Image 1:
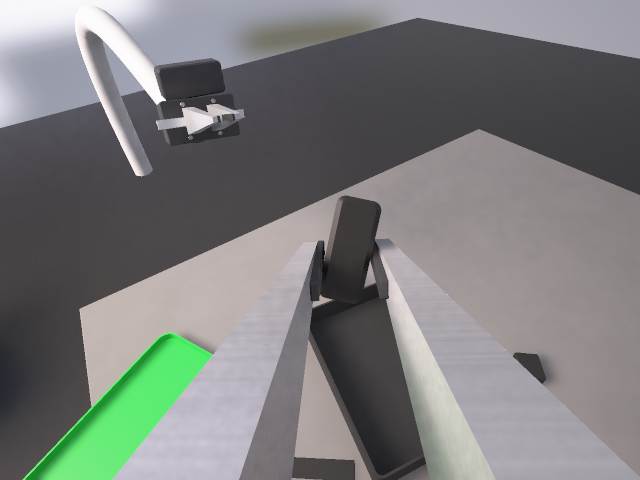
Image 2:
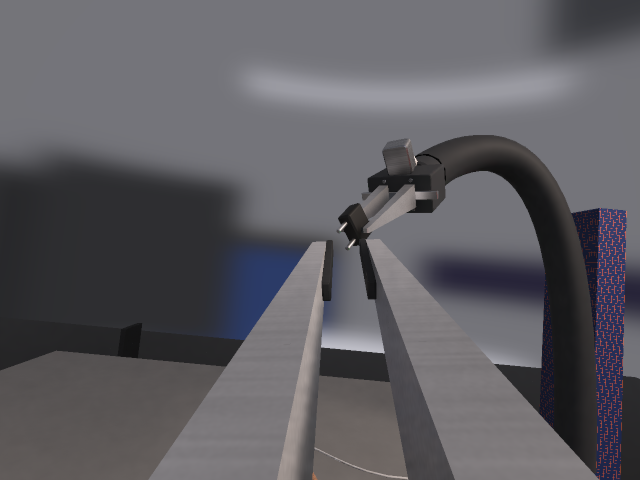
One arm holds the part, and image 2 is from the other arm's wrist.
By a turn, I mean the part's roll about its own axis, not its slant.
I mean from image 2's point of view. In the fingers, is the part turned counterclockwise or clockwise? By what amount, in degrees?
Counterclockwise, 14.8 degrees

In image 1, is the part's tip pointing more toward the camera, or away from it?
Away
